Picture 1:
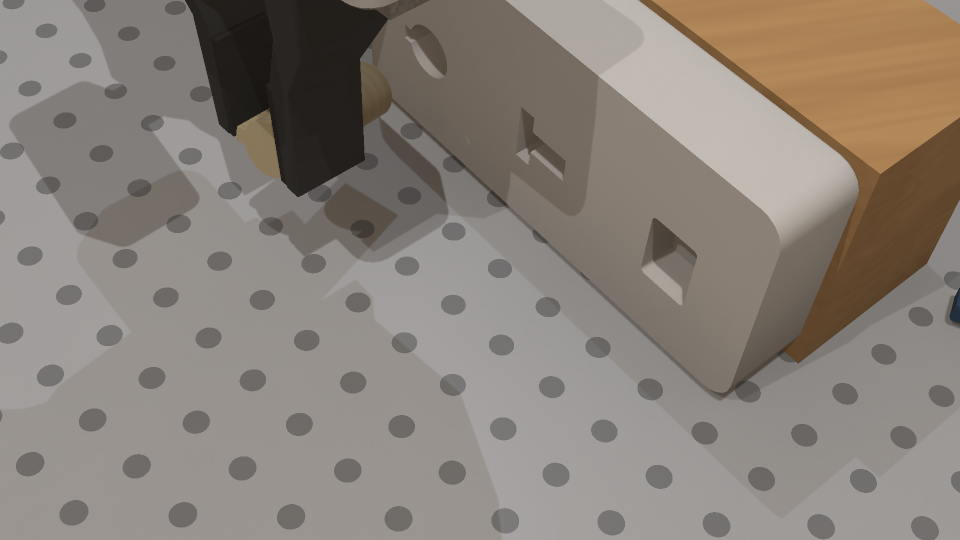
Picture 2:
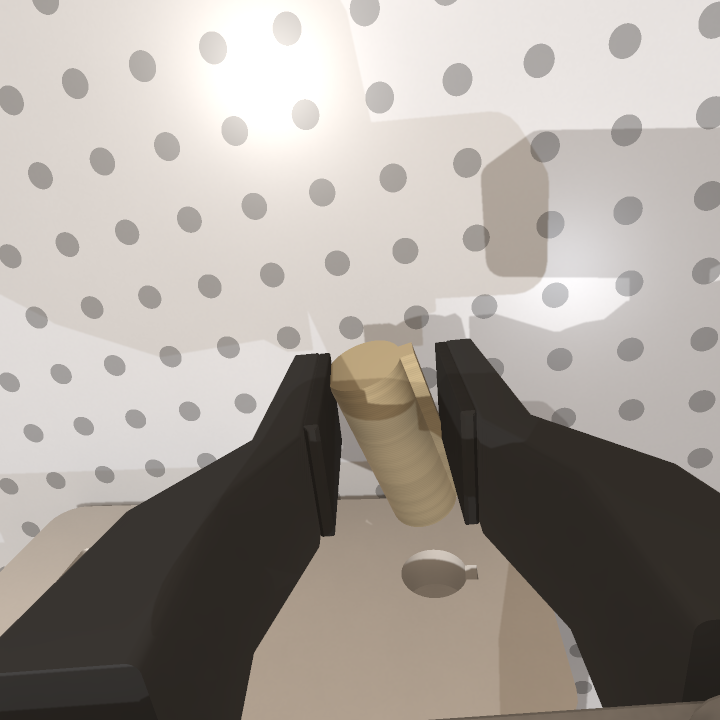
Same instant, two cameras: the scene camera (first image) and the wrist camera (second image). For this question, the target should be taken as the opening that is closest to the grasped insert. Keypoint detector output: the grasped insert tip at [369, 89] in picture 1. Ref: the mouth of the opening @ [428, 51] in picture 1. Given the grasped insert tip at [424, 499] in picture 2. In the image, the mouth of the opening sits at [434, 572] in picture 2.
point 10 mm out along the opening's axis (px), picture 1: [395, 69]
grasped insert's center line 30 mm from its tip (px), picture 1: [283, 140]
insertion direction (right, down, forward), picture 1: [0.76, -0.48, 0.43]
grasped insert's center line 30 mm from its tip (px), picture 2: [373, 388]
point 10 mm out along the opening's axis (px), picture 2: [431, 534]
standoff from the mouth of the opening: 18 mm
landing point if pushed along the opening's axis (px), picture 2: [429, 570]
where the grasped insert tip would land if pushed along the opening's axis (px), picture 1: [431, 56]

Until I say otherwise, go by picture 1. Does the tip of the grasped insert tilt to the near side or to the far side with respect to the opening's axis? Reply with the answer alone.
far side

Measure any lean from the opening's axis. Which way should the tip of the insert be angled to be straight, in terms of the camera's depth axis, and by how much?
Toward the camera, 19°

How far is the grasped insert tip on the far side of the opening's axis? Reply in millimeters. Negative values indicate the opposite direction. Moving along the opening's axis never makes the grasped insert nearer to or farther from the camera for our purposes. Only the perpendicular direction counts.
0

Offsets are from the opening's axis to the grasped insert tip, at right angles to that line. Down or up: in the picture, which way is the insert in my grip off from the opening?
down

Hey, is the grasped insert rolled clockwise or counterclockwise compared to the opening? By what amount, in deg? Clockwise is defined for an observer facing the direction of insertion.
counterclockwise, 6°

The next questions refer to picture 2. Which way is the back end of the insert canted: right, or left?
It's canted left.

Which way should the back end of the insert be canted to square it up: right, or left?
It should be canted right.

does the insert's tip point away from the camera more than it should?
yes

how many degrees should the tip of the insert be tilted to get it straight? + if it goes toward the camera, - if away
+13°

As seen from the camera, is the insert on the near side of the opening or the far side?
far

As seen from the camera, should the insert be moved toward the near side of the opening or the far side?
near
